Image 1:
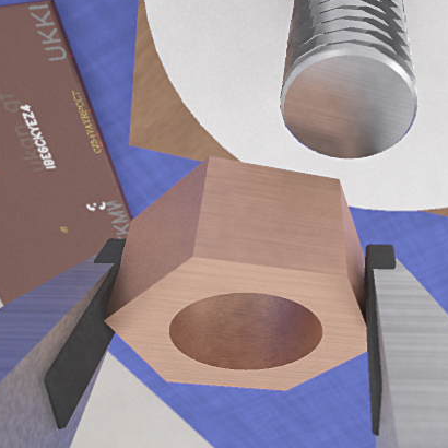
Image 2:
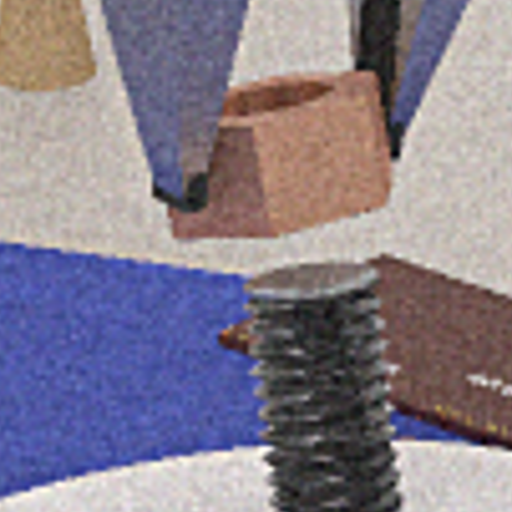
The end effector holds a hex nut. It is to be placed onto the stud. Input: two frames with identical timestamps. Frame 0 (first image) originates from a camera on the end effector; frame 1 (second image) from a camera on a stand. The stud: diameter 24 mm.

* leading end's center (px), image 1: (253, 236)
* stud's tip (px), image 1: (348, 111)
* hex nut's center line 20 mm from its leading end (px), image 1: (247, 332)
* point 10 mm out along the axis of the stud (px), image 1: (348, 150)
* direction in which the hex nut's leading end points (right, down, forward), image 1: [-0.06, -0.69, 0.72]
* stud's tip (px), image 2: (309, 275)
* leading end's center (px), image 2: (285, 209)
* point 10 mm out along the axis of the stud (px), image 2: (303, 218)
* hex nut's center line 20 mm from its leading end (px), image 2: (265, 101)
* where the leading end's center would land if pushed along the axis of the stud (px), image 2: (289, 244)
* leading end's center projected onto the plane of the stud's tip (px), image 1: (257, 211)

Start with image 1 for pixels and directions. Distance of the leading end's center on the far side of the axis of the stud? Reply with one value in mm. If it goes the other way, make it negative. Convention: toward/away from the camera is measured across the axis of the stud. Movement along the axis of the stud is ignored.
+27

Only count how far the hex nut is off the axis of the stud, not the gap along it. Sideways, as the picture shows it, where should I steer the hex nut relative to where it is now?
Further right

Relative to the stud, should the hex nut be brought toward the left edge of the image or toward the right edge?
It should be brought toward the right edge.

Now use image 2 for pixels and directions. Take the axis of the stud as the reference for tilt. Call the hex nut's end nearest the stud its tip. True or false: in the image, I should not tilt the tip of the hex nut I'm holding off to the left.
False

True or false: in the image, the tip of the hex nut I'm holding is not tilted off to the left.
True

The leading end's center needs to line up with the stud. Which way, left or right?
right

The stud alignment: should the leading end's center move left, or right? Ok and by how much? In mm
right, 3 mm
